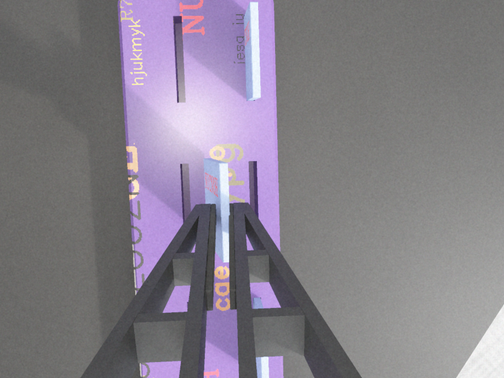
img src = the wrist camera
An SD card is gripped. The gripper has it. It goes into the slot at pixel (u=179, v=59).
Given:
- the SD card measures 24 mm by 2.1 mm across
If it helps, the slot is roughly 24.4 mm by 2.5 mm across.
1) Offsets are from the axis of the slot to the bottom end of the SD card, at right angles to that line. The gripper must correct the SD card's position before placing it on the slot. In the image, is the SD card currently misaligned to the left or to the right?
To the right

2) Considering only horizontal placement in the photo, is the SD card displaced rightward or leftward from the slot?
It's displaced rightward.

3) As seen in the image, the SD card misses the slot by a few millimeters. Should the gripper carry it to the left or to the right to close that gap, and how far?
To the left, 7.9 mm

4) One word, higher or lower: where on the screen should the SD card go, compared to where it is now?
higher

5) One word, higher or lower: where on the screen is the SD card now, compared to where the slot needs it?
lower

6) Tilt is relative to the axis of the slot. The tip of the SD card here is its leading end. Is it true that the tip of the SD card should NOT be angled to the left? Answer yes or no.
yes

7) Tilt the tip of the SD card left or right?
Right

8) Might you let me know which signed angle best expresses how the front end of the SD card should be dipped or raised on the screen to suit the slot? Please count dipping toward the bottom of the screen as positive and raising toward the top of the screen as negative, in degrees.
-2°

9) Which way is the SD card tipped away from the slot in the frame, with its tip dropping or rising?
dropping
